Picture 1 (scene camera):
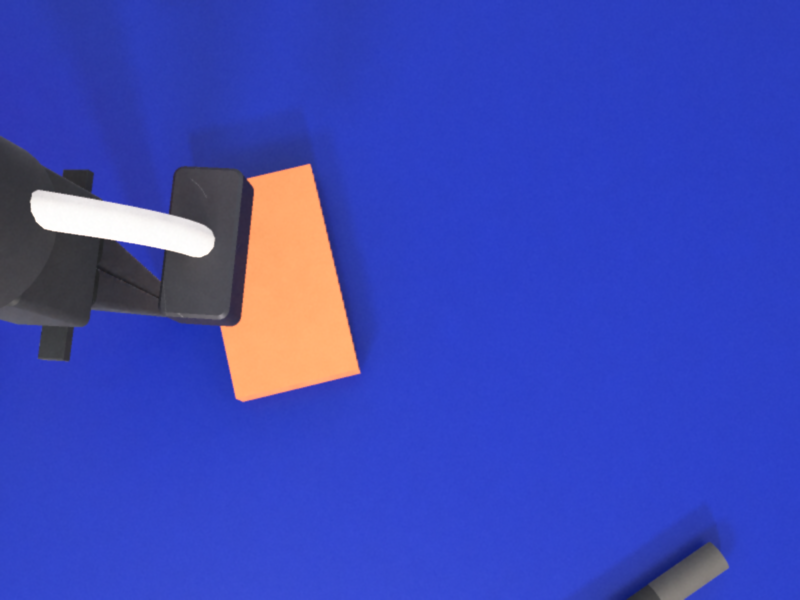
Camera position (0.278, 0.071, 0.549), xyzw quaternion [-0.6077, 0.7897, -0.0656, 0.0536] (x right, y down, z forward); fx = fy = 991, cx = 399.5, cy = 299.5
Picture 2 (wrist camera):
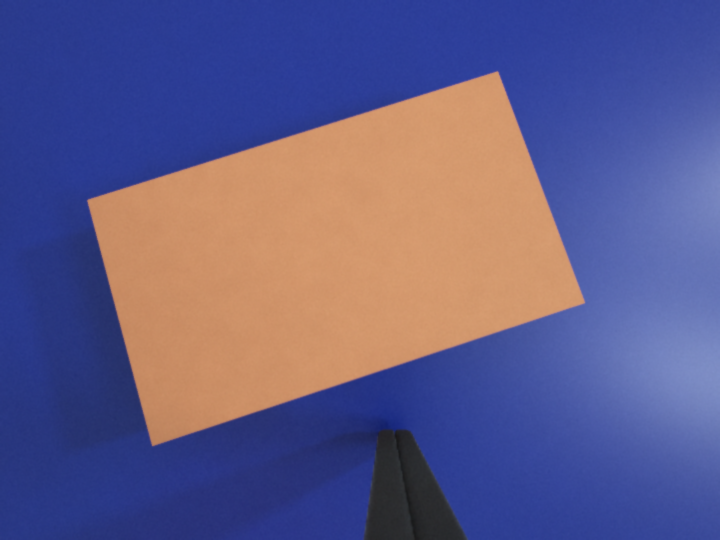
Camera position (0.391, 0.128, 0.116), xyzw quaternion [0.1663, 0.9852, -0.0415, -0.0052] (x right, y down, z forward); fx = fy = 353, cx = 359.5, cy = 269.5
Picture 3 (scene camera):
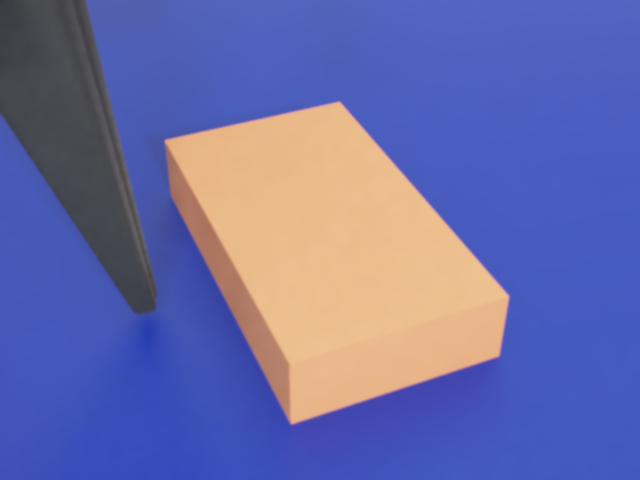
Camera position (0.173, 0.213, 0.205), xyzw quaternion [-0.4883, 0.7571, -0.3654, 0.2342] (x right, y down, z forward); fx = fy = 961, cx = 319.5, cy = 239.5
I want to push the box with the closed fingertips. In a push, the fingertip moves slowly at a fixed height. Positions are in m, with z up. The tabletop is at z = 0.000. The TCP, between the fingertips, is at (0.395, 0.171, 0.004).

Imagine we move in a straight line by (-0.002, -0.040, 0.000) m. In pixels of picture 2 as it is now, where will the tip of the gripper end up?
(356, 311)

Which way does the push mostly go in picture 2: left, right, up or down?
up

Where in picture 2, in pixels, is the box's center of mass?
(335, 256)

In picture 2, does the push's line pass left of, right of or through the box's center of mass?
Through it

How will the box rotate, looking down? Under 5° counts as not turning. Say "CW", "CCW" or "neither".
neither

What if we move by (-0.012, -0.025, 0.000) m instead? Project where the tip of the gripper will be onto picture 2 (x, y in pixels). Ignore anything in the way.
(402, 346)

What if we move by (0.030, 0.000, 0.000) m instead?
(302, 471)
